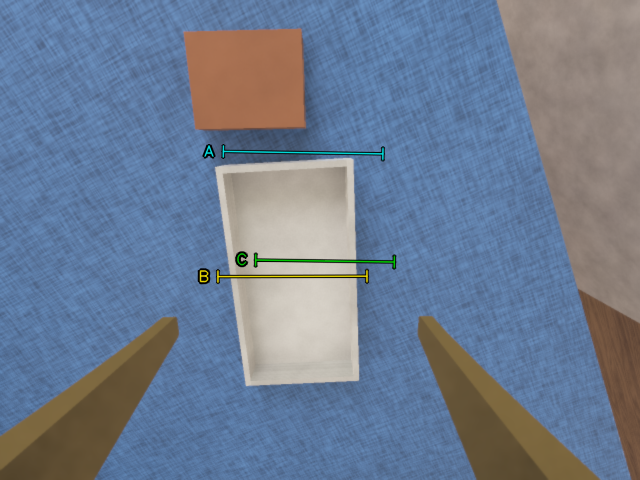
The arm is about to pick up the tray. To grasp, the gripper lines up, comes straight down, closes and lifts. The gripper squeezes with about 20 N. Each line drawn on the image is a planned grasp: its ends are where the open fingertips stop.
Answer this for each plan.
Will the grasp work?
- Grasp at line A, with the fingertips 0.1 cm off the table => No.
